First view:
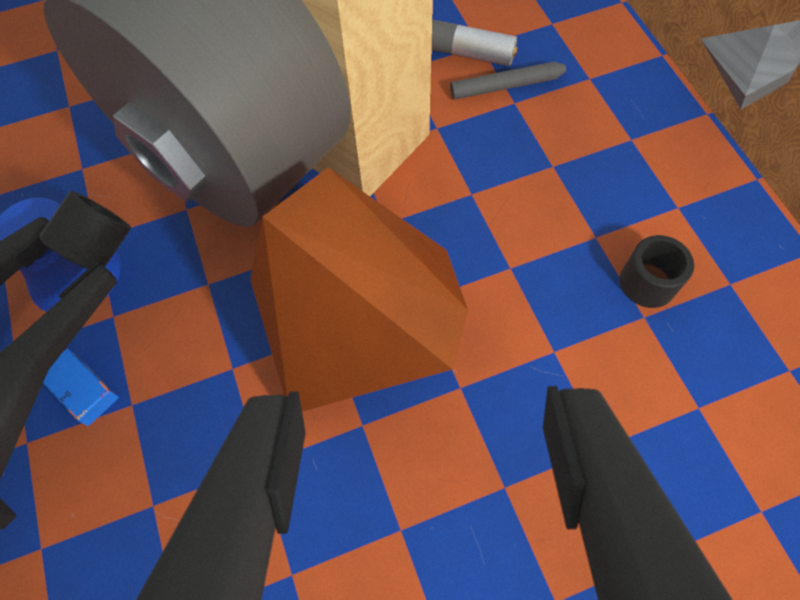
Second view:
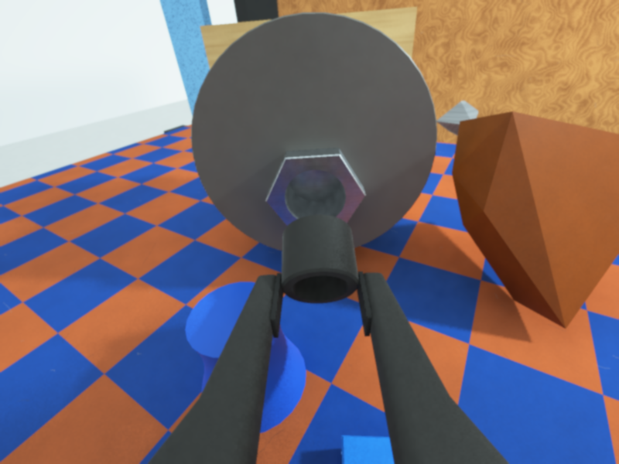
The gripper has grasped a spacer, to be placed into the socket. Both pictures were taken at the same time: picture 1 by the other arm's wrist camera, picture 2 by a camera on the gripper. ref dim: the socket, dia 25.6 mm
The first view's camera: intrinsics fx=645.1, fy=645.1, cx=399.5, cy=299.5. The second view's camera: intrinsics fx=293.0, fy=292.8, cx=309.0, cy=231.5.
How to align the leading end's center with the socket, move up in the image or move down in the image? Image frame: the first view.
up
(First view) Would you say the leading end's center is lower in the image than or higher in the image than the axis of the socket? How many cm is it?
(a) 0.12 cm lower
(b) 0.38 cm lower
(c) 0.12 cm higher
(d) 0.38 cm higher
a
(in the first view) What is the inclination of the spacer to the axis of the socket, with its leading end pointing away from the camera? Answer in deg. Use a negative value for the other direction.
-14
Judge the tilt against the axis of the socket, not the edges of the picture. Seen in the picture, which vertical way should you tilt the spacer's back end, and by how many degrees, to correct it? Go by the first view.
Up, 14°
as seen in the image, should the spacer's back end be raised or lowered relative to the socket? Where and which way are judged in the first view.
it should be raised.
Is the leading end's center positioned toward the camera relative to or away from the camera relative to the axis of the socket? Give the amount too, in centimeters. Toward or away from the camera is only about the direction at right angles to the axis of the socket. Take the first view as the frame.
0.06 cm away
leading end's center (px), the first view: (101, 209)
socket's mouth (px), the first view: (151, 161)
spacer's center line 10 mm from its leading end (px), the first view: (86, 232)
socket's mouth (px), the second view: (315, 198)
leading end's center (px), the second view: (317, 236)
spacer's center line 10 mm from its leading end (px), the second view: (318, 261)
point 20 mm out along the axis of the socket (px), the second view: (315, 224)
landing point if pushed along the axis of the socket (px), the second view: (316, 201)
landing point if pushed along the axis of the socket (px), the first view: (153, 164)
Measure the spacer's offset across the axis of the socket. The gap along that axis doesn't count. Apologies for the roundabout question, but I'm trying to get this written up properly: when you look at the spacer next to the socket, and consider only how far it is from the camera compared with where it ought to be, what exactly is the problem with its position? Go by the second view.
It's too far from the camera
